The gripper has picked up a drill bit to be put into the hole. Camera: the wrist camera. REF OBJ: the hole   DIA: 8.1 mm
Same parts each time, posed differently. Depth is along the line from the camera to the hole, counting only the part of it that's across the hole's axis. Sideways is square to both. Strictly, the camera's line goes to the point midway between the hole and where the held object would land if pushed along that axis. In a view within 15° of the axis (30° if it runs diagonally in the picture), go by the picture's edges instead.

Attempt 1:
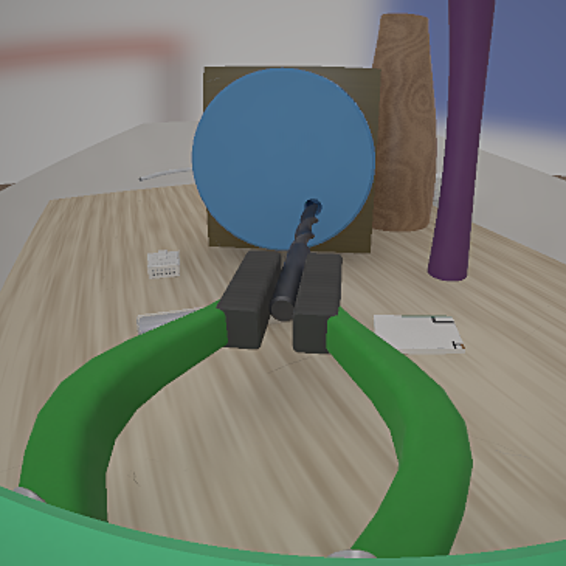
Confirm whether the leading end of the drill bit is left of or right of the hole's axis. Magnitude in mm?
0 mm

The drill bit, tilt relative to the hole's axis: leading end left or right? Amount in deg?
0 degrees

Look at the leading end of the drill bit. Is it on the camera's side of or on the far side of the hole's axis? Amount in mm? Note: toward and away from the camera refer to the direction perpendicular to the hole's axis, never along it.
0 mm

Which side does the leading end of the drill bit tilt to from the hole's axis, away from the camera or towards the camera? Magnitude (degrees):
0 degrees

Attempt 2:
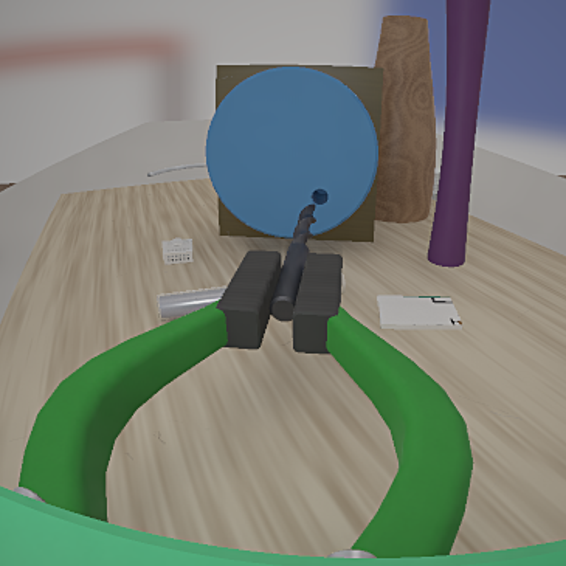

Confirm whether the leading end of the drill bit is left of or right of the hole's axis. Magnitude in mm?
Left, 3 mm

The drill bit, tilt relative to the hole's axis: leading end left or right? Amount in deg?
Left, 1 degree

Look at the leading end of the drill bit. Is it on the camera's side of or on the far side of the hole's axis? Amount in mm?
Far side, 2 mm

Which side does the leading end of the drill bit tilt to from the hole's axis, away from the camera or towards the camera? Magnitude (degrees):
0 degrees

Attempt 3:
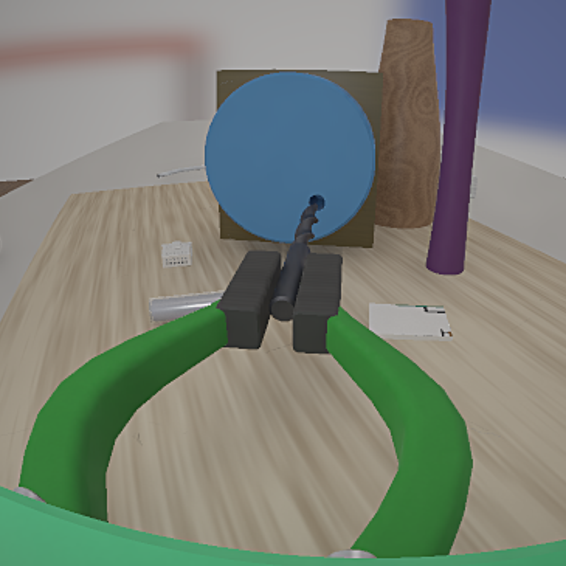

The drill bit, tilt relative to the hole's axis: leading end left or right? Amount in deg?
Left, 2 degrees

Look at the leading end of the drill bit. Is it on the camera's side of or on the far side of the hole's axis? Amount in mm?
Camera's side, 1 mm

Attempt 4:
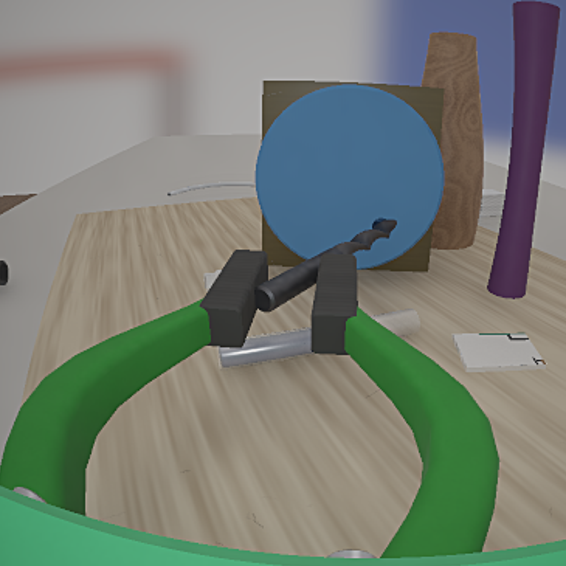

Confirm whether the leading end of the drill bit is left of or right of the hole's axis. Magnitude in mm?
Right, 4 mm

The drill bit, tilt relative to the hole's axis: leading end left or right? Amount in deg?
Right, 25 degrees

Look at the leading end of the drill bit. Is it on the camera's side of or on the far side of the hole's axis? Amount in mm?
Camera's side, 2 mm

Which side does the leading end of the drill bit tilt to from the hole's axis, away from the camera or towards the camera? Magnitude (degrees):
Away, 10 degrees
